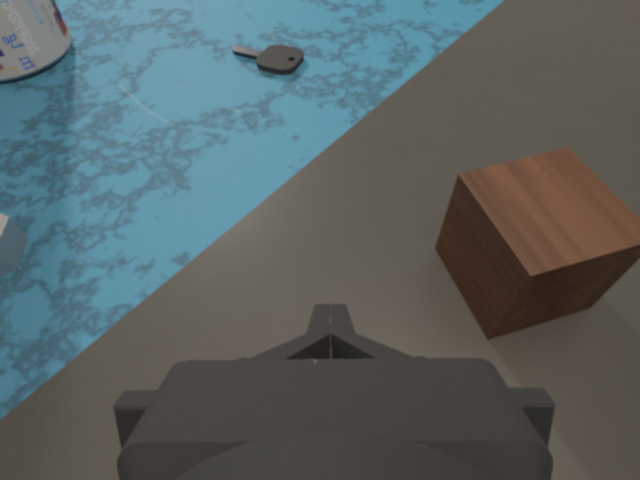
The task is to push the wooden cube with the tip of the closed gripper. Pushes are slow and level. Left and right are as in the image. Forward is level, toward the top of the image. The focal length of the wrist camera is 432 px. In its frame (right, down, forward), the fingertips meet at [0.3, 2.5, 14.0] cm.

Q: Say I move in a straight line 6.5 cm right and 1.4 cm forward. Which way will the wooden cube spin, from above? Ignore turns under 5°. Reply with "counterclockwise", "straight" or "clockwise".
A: counterclockwise
